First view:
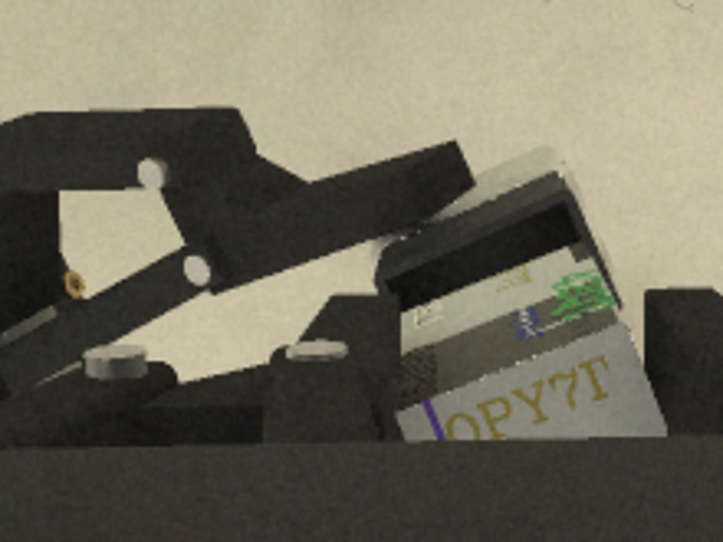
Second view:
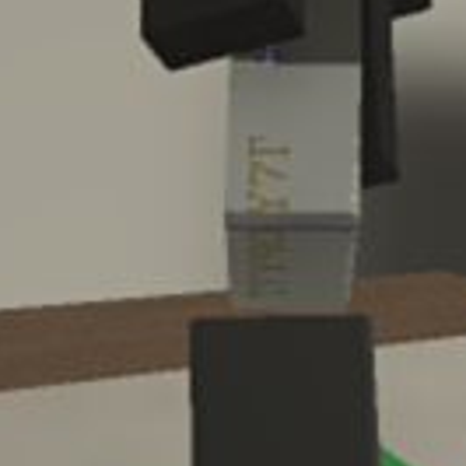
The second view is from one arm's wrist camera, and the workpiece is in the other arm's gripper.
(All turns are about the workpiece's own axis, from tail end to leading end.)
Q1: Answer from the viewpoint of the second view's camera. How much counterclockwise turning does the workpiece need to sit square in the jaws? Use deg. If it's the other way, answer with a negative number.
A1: +21
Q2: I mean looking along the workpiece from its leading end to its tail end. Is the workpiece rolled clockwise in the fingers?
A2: yes
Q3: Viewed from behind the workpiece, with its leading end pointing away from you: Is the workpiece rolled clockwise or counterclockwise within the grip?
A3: counterclockwise
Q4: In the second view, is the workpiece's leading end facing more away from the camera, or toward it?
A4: toward
